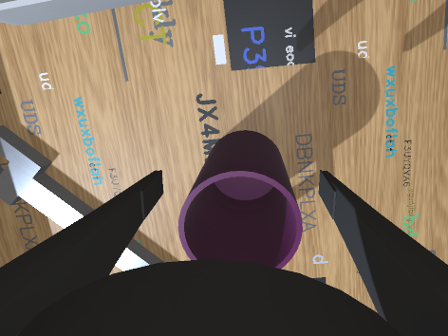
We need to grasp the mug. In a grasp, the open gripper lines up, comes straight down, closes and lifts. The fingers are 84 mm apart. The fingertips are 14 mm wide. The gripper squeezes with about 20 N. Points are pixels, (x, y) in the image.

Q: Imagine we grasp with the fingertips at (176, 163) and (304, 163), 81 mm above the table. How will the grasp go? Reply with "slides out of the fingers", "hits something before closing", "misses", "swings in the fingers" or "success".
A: slides out of the fingers
